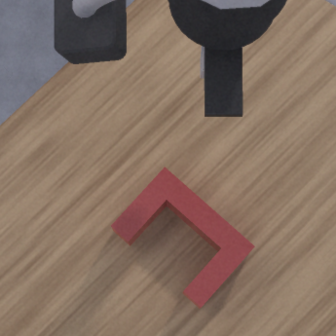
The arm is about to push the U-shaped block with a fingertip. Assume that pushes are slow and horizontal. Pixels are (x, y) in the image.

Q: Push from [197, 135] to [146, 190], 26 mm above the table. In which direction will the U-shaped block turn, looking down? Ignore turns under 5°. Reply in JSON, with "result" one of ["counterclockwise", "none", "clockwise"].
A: {"result": "counterclockwise"}
